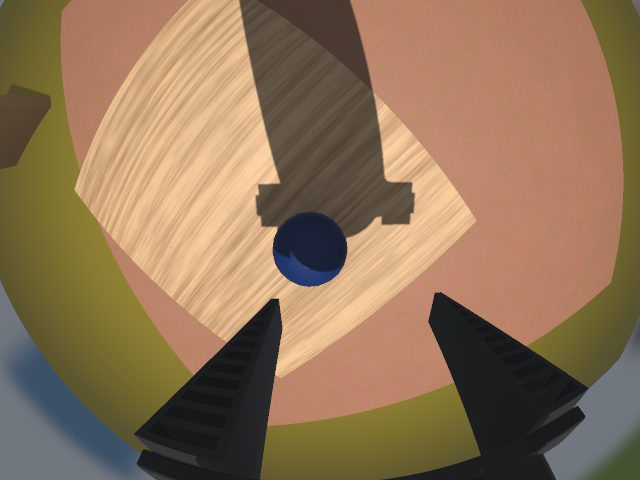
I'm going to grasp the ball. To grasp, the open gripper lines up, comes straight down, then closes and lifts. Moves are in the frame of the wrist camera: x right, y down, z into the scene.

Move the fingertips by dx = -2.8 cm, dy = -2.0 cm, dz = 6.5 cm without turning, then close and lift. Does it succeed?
No.

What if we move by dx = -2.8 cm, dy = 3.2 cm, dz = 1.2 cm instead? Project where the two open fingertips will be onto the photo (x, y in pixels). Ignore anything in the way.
(237, 358) and (368, 360)

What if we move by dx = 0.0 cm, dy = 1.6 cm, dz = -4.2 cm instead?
(264, 392) and (470, 376)

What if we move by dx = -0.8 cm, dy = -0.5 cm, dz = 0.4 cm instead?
(265, 300) and (414, 296)

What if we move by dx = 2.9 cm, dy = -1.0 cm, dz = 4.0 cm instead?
(336, 279) and (445, 274)

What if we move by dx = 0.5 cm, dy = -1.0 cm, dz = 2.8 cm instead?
(296, 282) and (420, 278)

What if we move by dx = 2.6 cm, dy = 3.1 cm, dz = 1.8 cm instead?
(332, 356) and (451, 345)

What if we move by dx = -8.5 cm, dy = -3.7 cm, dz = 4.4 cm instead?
(173, 236) and (271, 233)

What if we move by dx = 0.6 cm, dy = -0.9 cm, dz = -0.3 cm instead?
(293, 297) and (447, 290)
